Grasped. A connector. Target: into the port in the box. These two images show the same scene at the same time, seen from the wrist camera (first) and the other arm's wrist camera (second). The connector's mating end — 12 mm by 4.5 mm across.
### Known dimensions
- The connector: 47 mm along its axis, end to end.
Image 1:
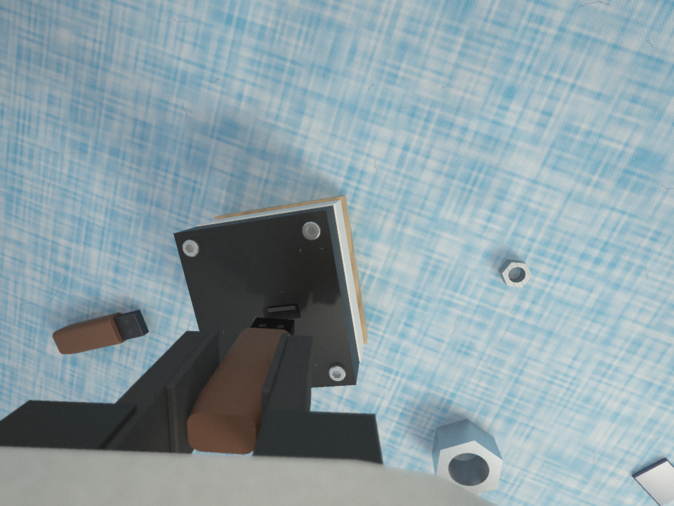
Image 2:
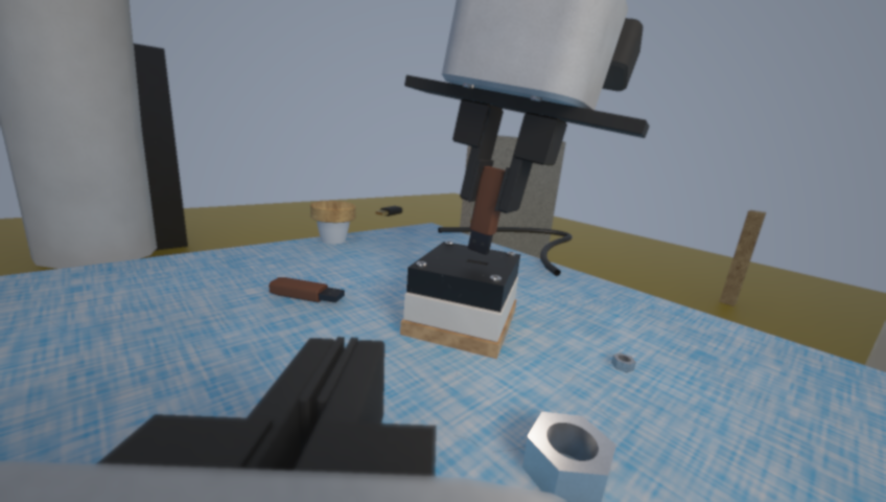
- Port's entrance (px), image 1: [281, 312]
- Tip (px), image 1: [275, 324]
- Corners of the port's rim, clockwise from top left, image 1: [261, 307], [298, 303], [301, 317], [264, 321]
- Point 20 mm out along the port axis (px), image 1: [259, 341]
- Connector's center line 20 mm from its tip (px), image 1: [259, 358]
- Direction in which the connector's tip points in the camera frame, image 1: [0.04, -0.22, 0.97]
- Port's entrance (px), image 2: [477, 262]
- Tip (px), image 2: [478, 251]
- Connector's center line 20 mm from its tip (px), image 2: [485, 217]
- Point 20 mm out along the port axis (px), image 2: [481, 228]
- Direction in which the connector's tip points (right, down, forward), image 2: [-0.18, 0.93, 0.33]
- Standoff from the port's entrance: 7.0 mm
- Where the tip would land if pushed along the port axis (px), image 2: [476, 262]
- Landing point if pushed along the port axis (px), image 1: [282, 315]
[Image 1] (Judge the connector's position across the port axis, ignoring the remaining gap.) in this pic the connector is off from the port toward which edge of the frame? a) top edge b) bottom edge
b
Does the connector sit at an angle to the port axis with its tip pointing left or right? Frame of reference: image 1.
Left
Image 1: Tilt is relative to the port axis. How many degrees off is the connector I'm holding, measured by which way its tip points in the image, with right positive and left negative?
-6.0°
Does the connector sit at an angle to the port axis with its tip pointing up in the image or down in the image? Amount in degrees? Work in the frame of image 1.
0.6 degrees down
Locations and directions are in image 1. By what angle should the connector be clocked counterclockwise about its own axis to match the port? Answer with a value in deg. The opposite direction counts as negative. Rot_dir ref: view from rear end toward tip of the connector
+12.0
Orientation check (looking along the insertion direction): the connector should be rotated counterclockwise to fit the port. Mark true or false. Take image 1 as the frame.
True
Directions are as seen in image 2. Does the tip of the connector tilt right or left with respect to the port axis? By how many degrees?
5.8 degrees left
